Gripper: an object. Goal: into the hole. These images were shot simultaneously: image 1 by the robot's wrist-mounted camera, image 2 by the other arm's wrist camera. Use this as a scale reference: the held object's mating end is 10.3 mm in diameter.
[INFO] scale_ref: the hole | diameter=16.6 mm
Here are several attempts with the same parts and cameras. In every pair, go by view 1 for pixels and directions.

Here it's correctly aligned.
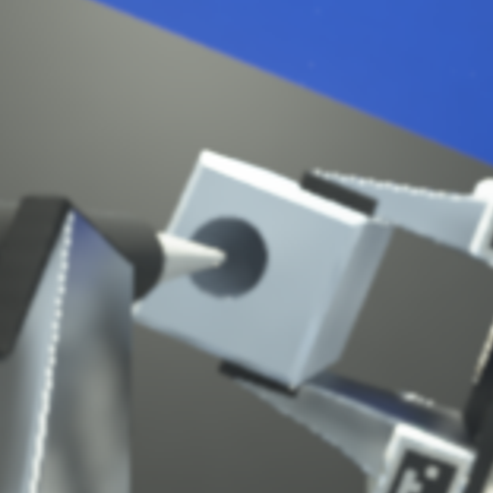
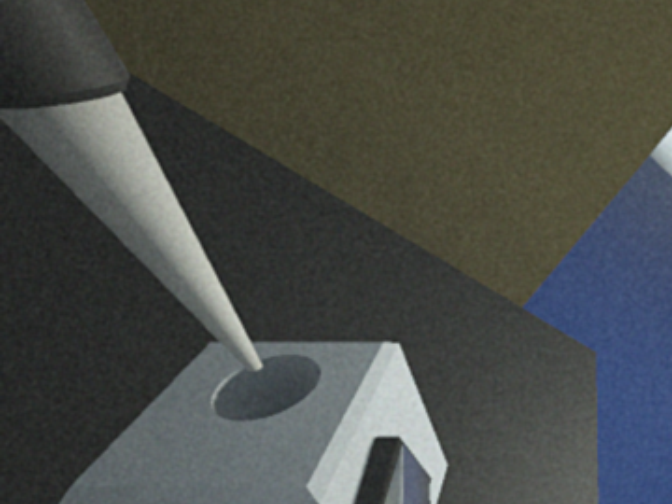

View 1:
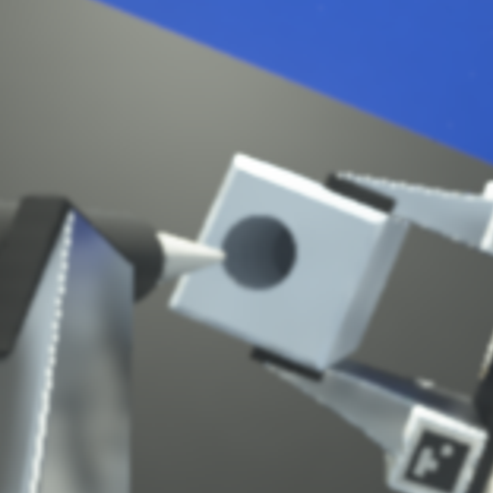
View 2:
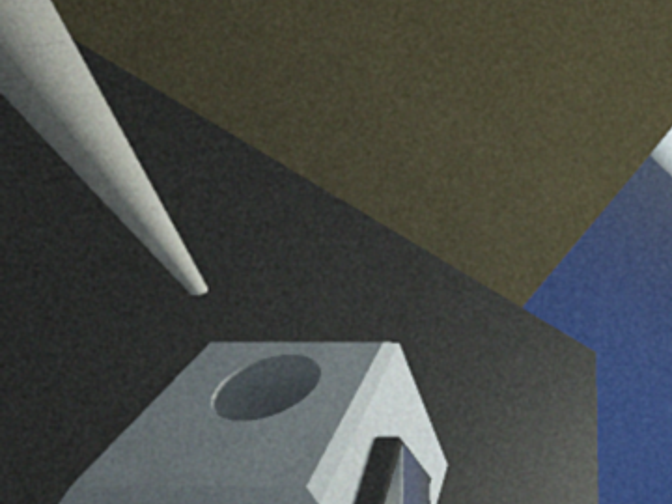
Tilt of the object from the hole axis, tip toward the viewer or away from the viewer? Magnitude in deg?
0°
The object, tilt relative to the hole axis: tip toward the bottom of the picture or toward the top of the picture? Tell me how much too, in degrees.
0°
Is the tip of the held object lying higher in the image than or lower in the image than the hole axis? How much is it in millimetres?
Lower, 0.9 mm
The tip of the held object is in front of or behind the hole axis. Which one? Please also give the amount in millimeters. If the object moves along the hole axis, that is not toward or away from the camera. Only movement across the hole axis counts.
Behind, 2.1 mm
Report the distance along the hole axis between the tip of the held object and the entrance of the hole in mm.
17.0 mm

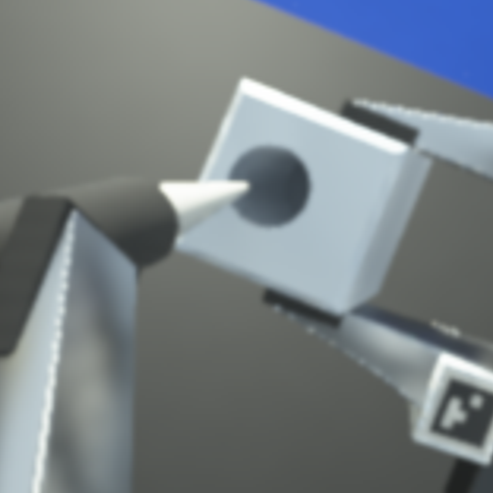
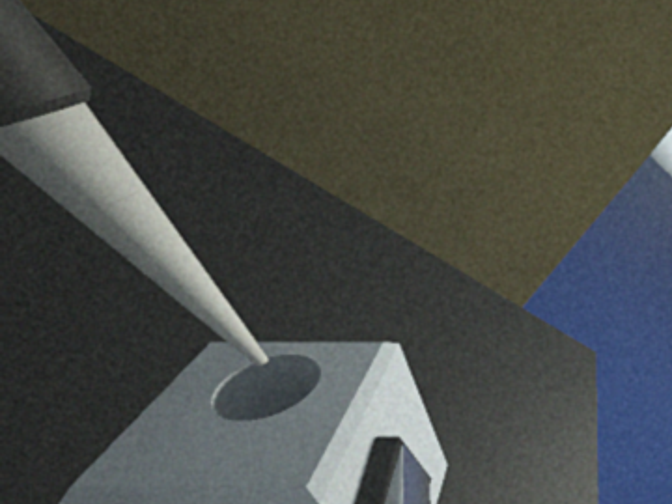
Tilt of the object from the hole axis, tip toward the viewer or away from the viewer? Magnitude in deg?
Toward, 2°
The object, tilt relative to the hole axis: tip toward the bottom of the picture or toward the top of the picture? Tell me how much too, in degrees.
Up, 9°
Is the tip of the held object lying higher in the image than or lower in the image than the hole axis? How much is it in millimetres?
Lower, 0.7 mm
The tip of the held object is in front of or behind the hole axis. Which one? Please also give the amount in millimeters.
Behind, 4.3 mm
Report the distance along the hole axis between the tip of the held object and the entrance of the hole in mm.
1.9 mm

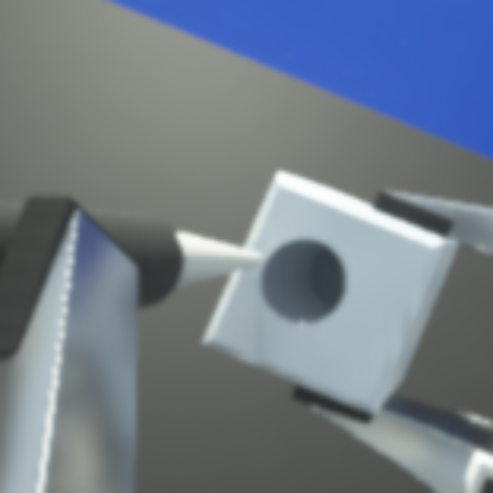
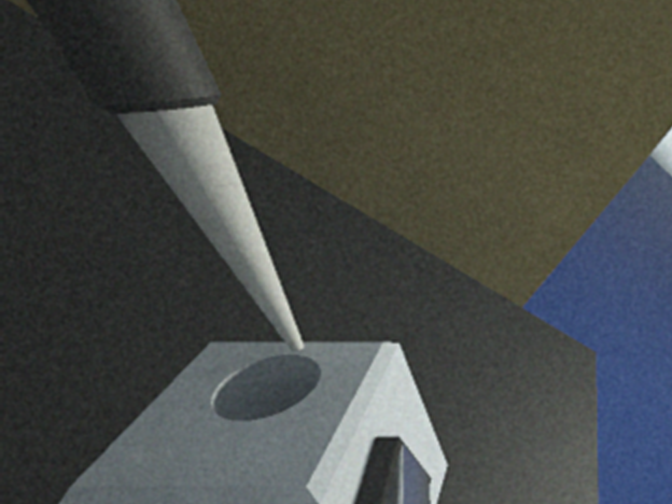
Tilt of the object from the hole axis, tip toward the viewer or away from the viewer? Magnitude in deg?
Toward, 7°
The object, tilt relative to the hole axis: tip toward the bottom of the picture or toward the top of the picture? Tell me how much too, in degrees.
Down, 1°
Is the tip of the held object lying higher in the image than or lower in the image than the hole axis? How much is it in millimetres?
Higher, 5.0 mm
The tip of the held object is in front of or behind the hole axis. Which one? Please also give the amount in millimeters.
Behind, 8.5 mm
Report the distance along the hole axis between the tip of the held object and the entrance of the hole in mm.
0.3 mm

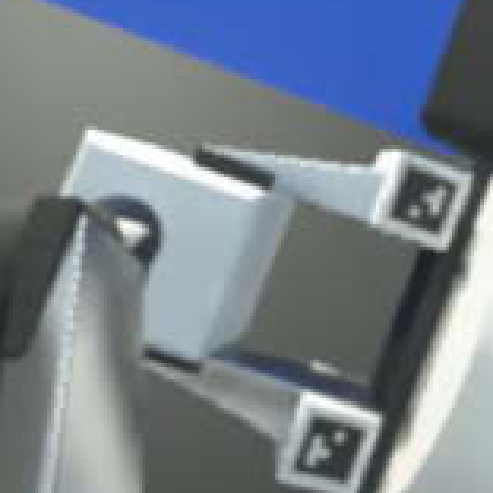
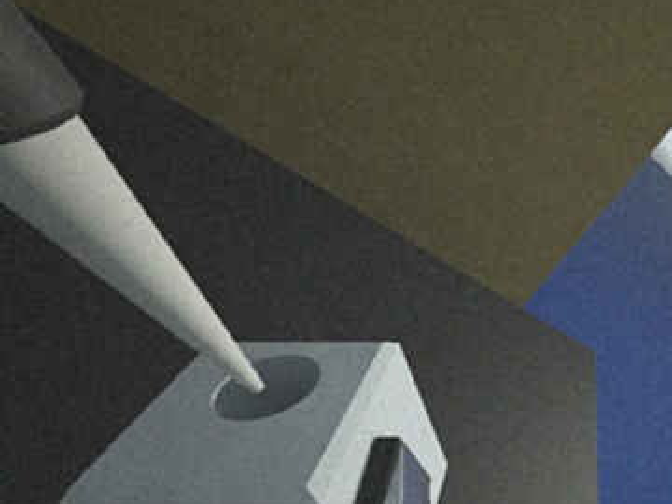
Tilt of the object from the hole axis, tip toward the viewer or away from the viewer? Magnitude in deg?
Away, 7°
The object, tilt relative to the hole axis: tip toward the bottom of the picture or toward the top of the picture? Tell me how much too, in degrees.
Up, 3°
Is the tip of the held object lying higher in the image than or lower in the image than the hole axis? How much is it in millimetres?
Higher, 0.8 mm
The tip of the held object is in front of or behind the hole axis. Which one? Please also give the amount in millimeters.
In front, 5.6 mm
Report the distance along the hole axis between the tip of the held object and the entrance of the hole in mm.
4.1 mm
